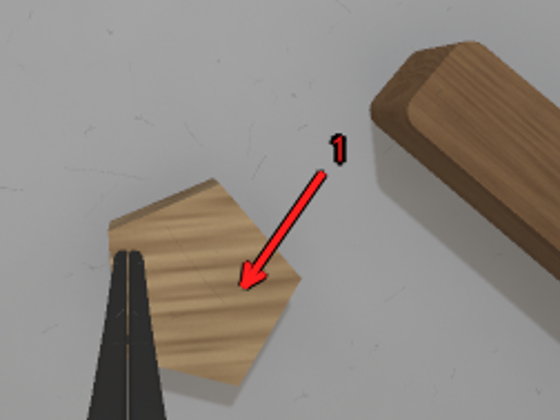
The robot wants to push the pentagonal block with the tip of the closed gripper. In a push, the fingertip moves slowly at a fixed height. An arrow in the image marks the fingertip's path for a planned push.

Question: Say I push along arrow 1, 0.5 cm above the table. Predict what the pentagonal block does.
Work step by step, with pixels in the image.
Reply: The push goes from (321, 174) to (245, 284).
In the image, it goes mostly down.
The center of mass is at (194, 279).
The push's line passes right of the center of mass.
Pushing down, right of the center of mass, turns it clockwise.
Answer: It slides, and turns clockwise by about 30° (seen from above).
